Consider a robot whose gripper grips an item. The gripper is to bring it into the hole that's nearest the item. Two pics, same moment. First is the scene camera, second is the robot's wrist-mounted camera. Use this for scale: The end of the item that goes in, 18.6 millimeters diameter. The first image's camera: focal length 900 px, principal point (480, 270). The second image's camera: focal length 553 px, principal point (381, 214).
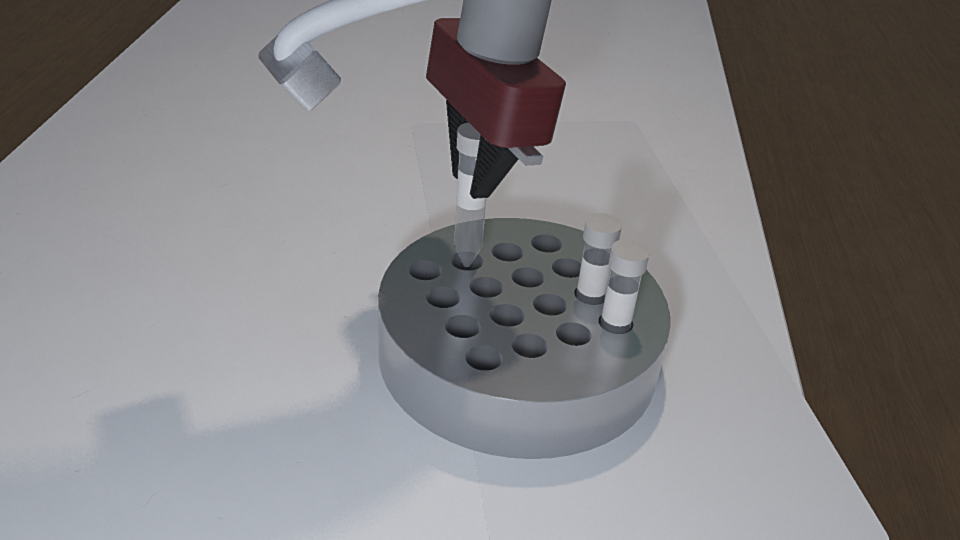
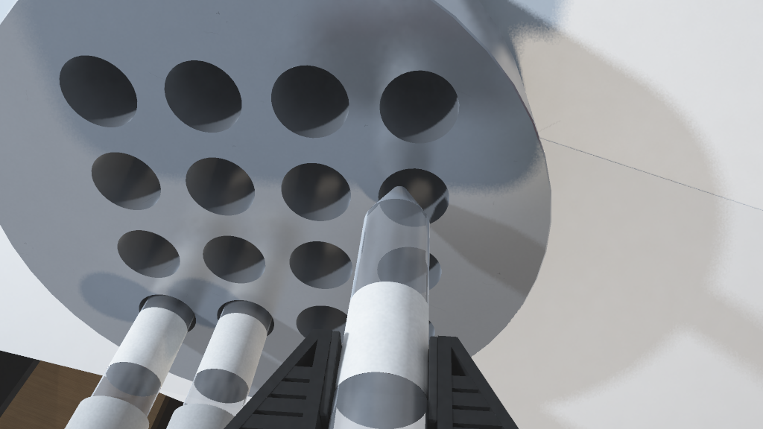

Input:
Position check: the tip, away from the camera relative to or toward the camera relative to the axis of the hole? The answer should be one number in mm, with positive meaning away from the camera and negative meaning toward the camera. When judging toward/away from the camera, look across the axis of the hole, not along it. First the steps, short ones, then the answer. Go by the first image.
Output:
The first image: tip at (466, 265), hole at (467, 260)
The second image: tip at (399, 192), hole at (413, 198)
Let g be the gap along the axis, d the offset away from the first image's camera, and s the offset to the right in the first image
s ≈ 0.0 mm
In the first image it looks -2.7 mm out along the axis: 0.81 g + 0.59 d = -2.7
In the second image it looks -4.3 mm across the axis (right is positive): 0.89 d - 0.45 s = -4.3
Solving: g = 0.2 mm, d = -4.8 mm
Answer: -4.8
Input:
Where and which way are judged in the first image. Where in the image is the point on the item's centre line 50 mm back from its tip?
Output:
(471, 200)
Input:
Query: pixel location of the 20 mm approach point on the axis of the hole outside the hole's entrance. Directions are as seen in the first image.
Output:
(468, 236)
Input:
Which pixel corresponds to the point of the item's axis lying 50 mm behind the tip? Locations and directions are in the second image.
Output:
(388, 313)
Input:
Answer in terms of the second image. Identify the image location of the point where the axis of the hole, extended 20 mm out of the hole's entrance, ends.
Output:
(411, 239)
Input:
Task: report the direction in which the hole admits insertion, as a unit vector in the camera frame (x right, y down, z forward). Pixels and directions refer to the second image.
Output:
[0.08, -0.59, 0.80]
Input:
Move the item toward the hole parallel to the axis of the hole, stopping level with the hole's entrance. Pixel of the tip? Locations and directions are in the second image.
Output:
(399, 192)
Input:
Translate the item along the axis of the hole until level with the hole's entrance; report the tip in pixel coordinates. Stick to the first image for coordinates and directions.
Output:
(466, 265)
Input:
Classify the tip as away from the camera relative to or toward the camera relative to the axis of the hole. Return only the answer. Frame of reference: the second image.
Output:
toward
